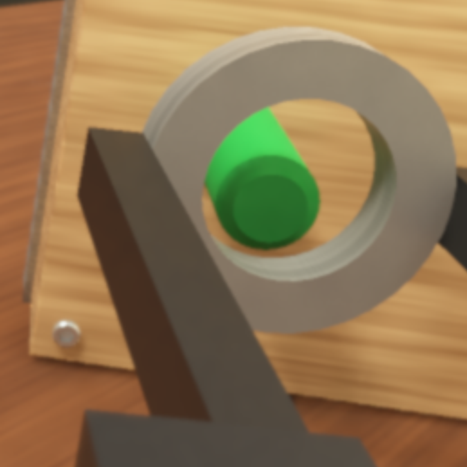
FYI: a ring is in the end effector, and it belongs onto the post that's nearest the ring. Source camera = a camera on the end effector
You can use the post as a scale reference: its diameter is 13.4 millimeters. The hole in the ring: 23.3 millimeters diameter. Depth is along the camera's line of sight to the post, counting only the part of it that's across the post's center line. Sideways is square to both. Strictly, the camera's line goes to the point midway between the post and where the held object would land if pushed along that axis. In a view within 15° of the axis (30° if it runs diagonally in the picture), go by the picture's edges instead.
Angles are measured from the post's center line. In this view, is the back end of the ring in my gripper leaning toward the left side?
No

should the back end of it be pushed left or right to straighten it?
left

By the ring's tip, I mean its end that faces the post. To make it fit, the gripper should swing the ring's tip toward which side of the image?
Right

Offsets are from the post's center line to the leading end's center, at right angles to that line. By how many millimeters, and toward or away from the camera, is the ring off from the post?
5.2 mm toward the camera.

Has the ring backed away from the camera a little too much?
No

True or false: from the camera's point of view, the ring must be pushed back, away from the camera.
True

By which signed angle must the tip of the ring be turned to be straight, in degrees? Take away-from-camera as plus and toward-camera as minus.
+4°

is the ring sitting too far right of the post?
yes

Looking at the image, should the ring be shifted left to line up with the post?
Yes

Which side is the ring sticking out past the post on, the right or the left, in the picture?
right
